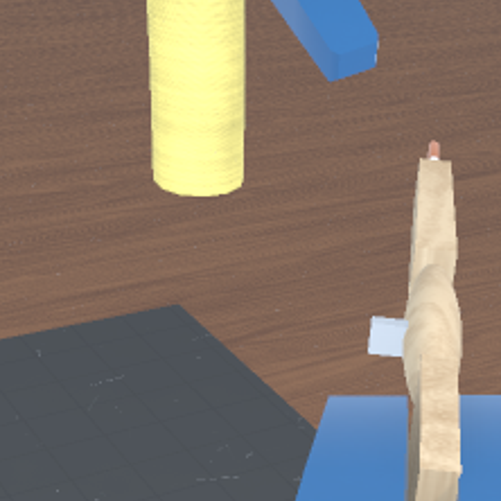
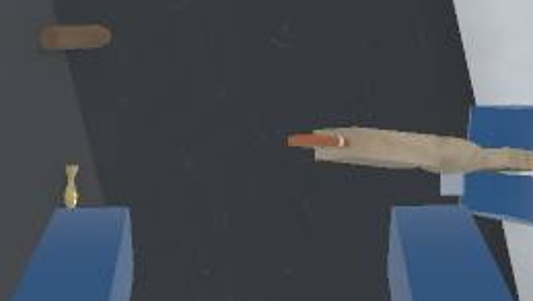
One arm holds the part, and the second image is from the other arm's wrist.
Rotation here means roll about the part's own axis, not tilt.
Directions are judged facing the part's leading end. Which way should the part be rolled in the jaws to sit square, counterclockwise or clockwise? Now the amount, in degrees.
Clockwise, 7.6°
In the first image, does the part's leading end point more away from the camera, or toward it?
Away
